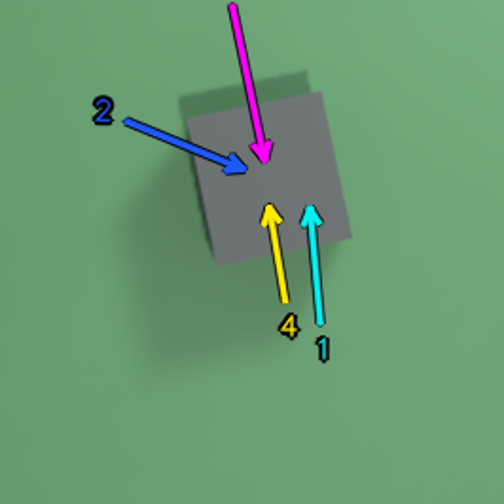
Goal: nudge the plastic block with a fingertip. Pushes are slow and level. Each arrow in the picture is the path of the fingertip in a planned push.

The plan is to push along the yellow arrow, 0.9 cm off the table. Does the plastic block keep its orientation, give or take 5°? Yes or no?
Yes
